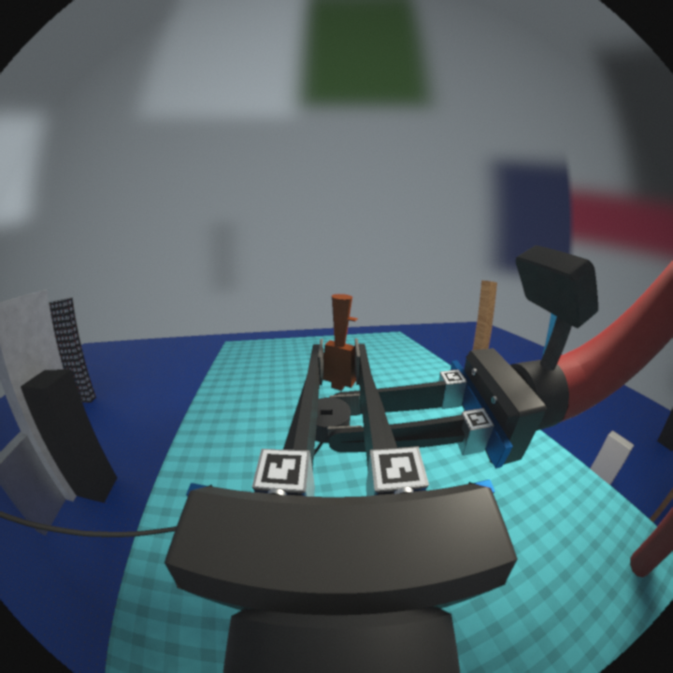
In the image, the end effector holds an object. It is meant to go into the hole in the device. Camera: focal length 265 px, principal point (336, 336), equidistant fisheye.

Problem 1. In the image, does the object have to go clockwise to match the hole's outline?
No.
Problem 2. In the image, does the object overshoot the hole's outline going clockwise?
Yes.
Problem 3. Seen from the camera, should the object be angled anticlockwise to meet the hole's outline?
Yes
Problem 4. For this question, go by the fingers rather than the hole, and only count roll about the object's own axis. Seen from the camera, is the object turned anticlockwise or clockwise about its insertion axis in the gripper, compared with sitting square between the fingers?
Clockwise
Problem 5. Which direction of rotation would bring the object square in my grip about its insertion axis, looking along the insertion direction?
Counterclockwise
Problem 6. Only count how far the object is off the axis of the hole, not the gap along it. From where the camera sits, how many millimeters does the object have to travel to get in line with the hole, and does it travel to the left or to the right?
8 mm, to the left
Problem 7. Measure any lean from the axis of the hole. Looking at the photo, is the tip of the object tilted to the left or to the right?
To the left.
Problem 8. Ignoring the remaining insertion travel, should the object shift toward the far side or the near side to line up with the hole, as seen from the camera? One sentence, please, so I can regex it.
It should shift toward the near side.
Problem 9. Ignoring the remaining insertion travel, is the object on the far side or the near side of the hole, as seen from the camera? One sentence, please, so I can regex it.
It is on the far side.
